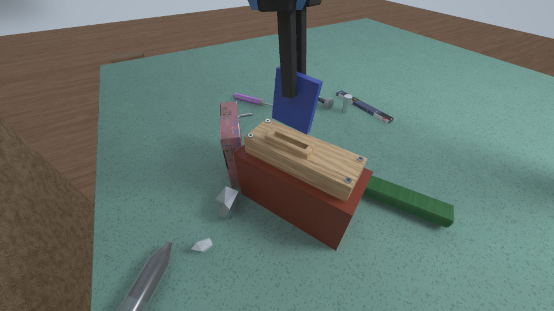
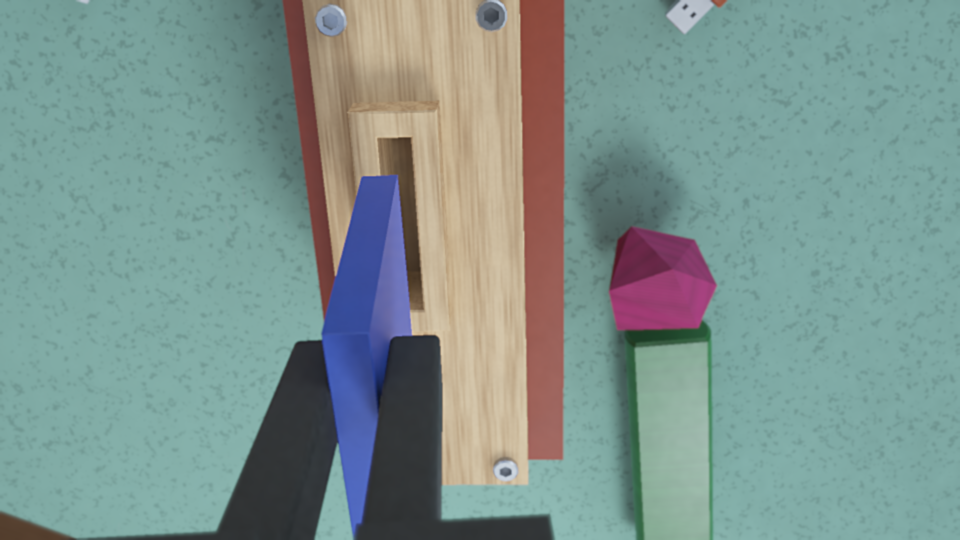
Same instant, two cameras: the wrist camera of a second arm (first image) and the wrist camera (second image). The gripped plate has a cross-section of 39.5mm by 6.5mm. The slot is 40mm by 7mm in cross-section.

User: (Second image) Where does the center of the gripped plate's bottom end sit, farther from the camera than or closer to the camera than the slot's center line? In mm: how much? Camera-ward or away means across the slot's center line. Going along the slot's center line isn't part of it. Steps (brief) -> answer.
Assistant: The second image: leading end at (389, 268), slot at (401, 228)
The first image: leading end at (290, 124), slot at (289, 139)
Let g be the gap along the axis, d the offset away from the second image's camera, and s the offset to the right in the second image
s ≈ 0.0 mm
In the second image it looks 8.1 mm out along the axis: 0.41 g + 0.91 d = 8.1
In the first image it looks 14.8 mm out along the axis: 0.76 g - 0.5 d + 0.43 s = 14.8
Solving: g = 19.5 mm, d = 0.1 mm
Answer: Farther, 0.1 mm

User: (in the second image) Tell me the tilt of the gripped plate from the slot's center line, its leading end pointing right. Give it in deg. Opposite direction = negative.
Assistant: -4

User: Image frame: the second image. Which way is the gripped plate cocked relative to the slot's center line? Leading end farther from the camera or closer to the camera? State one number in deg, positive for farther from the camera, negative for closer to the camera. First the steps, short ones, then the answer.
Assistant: Leading end at (389, 268)
50 mm back along its center line: (361, 441)
If it were straight, that would be at (344, 418)
The difference has a component of 18.9 px farther from the camera
At about 5.61 px/mm, that's 18.9 / 5.61 = 3.4 mm
Its rear end leans asin(3.4 / 50) = 4° that way, so its leading end points closer to the camera
Answer: -4

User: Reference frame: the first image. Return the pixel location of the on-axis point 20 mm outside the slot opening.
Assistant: (290, 124)

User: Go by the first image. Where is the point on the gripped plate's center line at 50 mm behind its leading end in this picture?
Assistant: (298, 75)

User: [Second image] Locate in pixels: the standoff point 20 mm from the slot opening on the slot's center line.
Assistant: (388, 269)

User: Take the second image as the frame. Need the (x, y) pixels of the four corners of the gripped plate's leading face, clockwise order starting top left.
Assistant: (361, 175), (397, 174), (413, 350), (382, 351)

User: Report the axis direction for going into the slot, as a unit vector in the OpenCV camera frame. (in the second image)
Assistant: [0.04, -0.43, 0.90]

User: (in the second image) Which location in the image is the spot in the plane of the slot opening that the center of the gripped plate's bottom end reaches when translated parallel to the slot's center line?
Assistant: (401, 228)

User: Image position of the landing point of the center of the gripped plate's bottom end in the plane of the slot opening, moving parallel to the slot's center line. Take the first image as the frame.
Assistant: (289, 139)
